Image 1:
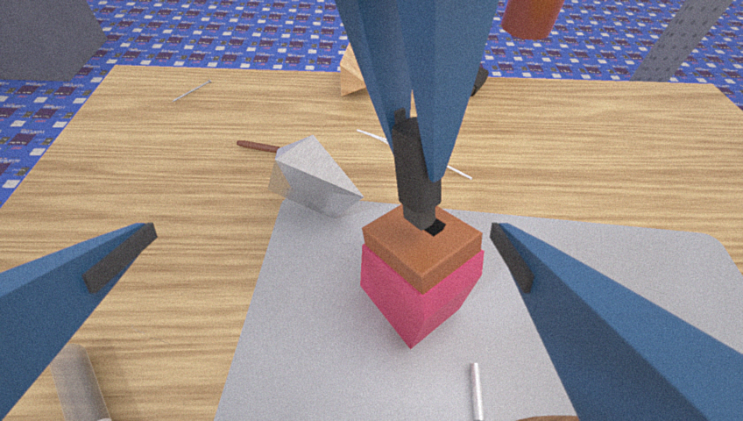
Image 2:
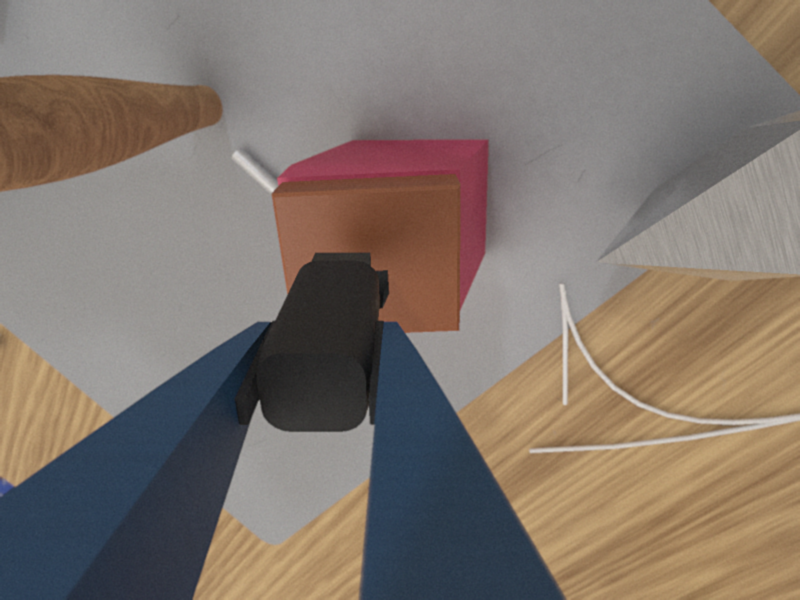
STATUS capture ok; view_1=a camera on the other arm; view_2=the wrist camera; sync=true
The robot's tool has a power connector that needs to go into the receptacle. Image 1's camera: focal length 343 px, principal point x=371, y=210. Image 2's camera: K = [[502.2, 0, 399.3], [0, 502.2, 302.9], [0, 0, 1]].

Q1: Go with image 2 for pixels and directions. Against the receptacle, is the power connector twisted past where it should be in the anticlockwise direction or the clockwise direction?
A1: clockwise
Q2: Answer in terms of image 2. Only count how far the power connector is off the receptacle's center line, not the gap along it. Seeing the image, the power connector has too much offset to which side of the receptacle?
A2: The left
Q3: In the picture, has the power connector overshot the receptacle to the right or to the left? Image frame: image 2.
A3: It has overshot to the left.
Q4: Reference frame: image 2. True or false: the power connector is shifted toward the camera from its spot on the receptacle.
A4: True
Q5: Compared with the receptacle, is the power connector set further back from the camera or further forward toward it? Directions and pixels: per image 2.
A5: Further forward
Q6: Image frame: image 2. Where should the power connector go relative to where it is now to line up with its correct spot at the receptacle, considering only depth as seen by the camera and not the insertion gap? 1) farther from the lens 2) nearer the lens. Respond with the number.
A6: 1
